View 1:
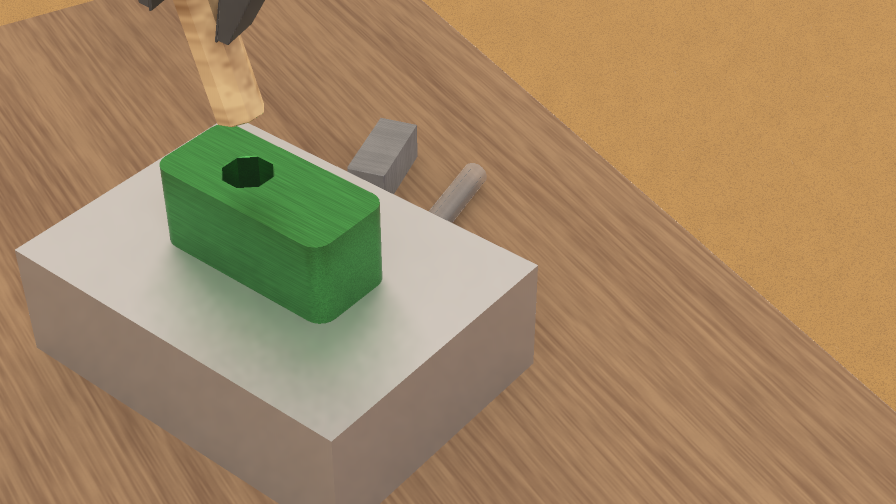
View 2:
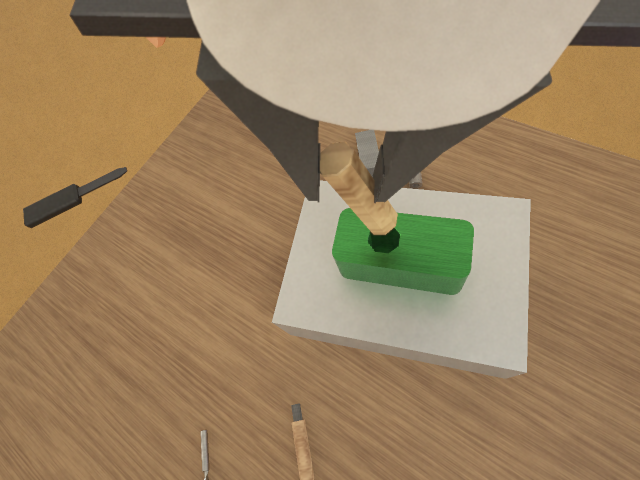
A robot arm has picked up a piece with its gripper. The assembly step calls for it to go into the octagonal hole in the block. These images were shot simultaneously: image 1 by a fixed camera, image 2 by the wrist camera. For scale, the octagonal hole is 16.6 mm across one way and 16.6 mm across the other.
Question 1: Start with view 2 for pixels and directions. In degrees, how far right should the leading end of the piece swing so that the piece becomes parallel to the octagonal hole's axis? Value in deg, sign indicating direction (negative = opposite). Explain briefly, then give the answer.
Leading end at (382, 220)
50 mm back along its center line: (339, 165)
If it were straight, that would be at (376, 161)
The difference has a component of 37.9 px left
At about 2.65 px/mm, that's 37.9 / 2.65 = 14.3 mm
Its top leans asin(14.3 / 50) = 17° that way, so its leading end points right
=> -17
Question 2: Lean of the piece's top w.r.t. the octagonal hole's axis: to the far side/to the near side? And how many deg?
2 degrees to the far side
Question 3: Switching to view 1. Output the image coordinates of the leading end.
(241, 115)
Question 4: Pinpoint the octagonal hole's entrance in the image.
(247, 171)
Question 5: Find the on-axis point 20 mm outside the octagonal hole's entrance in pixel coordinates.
(242, 120)
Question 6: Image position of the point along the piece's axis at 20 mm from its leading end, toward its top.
(221, 58)
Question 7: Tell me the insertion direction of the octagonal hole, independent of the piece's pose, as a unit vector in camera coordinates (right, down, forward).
[0.00, 0.77, 0.63]
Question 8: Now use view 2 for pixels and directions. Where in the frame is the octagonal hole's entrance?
(383, 238)
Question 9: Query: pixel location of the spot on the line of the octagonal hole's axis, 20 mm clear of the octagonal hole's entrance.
(382, 221)
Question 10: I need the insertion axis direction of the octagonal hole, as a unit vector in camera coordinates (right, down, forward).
[0.19, 0.40, 0.90]
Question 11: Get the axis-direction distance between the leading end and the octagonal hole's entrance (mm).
21.9
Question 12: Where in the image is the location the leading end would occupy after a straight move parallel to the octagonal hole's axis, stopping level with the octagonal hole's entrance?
(384, 238)
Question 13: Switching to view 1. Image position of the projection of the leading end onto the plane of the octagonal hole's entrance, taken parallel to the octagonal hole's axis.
(247, 172)
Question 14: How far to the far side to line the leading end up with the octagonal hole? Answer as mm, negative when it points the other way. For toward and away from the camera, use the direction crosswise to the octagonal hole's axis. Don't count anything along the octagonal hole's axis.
0.2
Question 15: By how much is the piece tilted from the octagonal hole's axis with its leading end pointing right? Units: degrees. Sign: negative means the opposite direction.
13
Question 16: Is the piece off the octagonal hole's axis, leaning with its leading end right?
yes
